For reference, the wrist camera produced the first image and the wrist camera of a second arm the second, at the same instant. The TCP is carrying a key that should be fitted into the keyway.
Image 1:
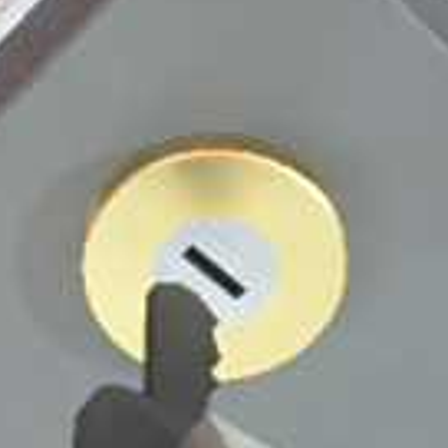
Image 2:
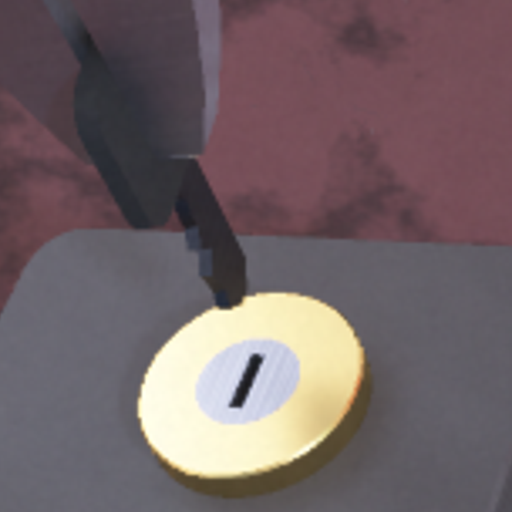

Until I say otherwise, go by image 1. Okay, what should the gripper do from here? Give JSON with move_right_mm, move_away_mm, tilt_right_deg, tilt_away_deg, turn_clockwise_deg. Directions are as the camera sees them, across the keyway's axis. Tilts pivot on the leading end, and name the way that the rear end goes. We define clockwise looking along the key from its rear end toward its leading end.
{"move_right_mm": 3.7, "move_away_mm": 4.1, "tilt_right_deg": -1, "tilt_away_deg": -2, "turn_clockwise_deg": 8}
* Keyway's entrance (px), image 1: [214, 272]
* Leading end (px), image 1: [182, 293]
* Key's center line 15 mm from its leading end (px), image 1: [184, 374]
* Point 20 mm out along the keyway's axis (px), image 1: [217, 370]
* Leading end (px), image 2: [238, 297]
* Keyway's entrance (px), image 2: [247, 381]
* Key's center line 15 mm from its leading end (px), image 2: [199, 223]
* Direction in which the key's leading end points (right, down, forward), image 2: [0.42, 0.55, 0.72]
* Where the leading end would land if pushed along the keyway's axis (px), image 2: [263, 349]
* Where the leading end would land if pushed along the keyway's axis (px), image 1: [183, 242]
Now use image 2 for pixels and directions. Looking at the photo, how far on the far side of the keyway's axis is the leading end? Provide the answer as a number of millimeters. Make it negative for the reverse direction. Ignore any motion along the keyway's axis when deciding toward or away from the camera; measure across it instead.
4.0
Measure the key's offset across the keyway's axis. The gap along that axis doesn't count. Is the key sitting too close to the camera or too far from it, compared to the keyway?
Too far
